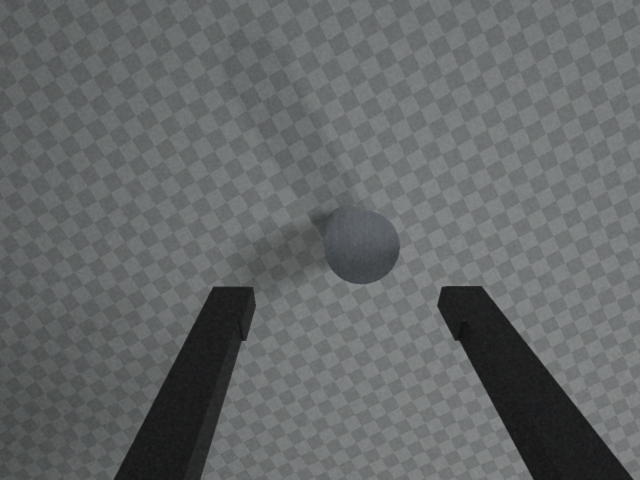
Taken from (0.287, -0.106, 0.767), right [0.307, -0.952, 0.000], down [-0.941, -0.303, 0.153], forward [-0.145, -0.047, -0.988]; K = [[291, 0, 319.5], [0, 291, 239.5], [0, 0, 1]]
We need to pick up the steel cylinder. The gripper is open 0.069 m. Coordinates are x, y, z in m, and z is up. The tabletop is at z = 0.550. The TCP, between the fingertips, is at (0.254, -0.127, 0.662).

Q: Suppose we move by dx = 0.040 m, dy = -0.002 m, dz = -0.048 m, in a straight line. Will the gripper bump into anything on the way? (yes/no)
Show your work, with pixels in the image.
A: Path of the gripper's tip: (346, 296) to (366, 194)
Height above the table: 0.112 m to 0.064 m
Nothing is in the way.
Answer: no
